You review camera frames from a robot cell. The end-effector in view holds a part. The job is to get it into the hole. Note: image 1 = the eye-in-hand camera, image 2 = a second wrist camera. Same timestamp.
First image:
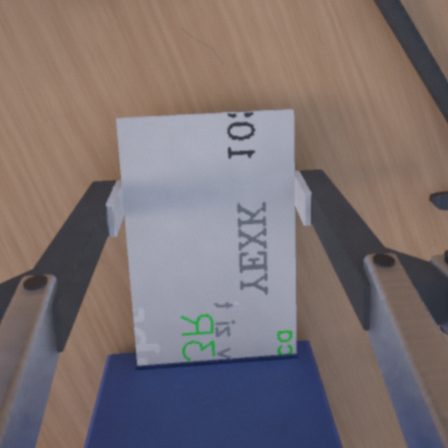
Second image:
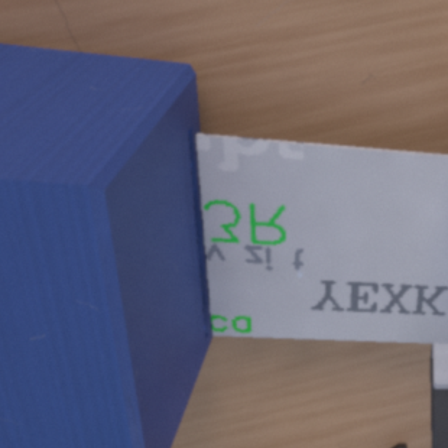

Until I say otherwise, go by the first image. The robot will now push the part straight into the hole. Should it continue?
Yes. It's lined up and straight, so slide it straight in.
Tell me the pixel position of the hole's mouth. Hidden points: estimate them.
(217, 361)
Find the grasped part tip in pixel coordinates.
(217, 358)
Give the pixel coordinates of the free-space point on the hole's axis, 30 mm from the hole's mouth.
(214, 282)
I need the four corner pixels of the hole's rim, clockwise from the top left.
(139, 365), (294, 353), (295, 357), (138, 369)
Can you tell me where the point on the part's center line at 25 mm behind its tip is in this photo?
(214, 292)
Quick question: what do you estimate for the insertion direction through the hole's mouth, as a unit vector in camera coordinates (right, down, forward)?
[0.03, 0.98, 0.20]
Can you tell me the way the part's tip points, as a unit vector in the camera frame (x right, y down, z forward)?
[0.04, 0.98, 0.20]
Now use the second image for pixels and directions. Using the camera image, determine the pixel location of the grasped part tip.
(205, 242)
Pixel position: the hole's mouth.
(199, 241)
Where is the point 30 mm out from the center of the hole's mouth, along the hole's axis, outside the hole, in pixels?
(335, 250)
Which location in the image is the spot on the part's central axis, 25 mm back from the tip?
(318, 249)
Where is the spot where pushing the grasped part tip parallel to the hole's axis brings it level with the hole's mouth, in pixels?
(199, 242)
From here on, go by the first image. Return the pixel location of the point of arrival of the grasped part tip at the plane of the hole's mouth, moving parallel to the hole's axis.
(217, 361)
